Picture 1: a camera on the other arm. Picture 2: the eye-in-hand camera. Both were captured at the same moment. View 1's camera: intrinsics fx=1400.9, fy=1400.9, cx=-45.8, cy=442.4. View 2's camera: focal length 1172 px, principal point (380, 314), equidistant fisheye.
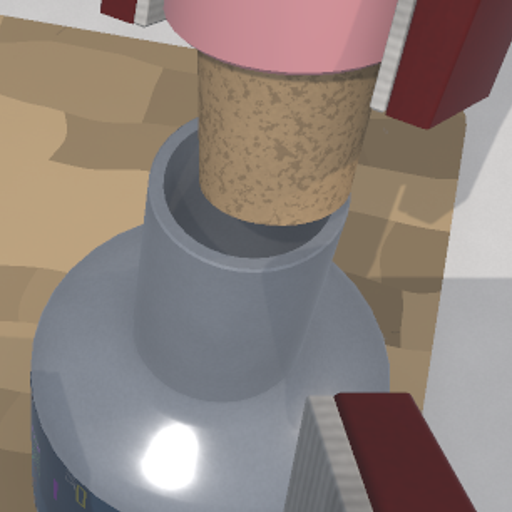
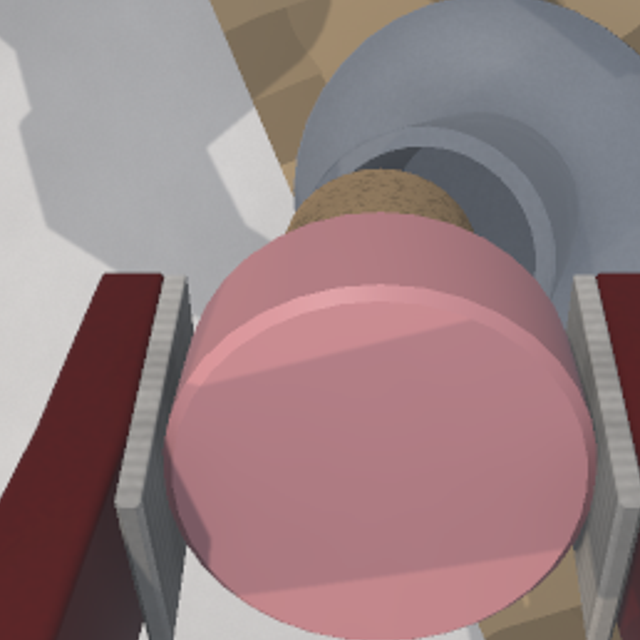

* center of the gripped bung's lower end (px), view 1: (274, 181)
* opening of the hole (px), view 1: (249, 186)
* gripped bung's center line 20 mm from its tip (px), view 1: (287, 70)
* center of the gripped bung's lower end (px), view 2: (380, 261)
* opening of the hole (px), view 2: (423, 259)
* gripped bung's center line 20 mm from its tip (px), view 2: (380, 341)
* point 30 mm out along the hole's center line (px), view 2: (365, 307)
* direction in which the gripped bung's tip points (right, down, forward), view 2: [0.00, -0.46, 0.89]
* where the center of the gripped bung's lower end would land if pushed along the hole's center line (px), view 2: (389, 254)
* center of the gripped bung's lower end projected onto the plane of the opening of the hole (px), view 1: (269, 200)
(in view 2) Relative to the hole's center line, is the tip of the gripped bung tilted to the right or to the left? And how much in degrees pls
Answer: left, 12.8°
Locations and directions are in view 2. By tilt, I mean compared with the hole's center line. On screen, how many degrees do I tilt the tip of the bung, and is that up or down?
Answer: 15.2°, down
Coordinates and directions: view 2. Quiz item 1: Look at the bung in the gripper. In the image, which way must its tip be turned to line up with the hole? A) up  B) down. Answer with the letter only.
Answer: B
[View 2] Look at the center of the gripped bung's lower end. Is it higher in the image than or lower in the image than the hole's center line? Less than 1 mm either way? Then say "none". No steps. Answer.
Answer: none
